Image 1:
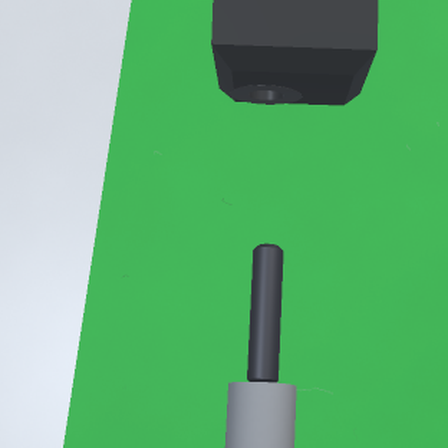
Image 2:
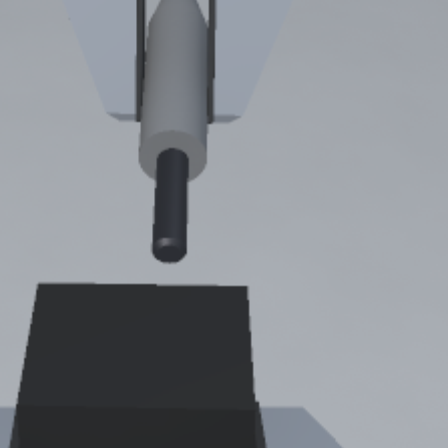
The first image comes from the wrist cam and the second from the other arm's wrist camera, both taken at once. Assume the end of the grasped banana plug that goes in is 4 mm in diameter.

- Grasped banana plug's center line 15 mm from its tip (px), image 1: [263, 361]

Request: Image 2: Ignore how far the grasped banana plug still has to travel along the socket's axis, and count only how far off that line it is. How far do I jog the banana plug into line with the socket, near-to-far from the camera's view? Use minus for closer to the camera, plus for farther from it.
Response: +0.8 mm

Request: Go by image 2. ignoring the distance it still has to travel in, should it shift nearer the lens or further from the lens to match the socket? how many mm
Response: further from the lens, 0.8 mm
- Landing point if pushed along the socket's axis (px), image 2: [166, 368]
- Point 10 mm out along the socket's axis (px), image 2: [176, 314]
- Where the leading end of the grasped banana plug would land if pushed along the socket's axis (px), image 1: [273, 93]
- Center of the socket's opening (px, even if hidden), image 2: [175, 374]
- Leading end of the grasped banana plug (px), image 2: [169, 254]
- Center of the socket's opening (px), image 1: [266, 94]
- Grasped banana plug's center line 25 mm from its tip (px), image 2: [174, 124]

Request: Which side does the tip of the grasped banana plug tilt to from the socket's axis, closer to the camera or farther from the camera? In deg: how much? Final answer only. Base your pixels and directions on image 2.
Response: 8° farther

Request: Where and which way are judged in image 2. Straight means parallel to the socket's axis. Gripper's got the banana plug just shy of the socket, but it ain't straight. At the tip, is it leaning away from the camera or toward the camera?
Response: Away
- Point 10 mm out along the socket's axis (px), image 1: [263, 169]
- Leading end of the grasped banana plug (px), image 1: [268, 246]

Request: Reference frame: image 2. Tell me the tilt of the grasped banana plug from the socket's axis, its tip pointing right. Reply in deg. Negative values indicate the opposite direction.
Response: -1
